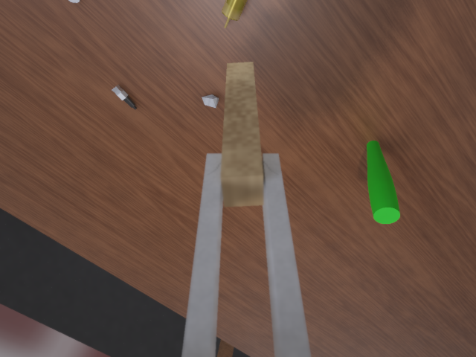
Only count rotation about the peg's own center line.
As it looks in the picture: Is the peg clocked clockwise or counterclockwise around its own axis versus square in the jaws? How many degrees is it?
Counterclockwise, 4°
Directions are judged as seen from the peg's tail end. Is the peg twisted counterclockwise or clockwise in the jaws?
Counterclockwise
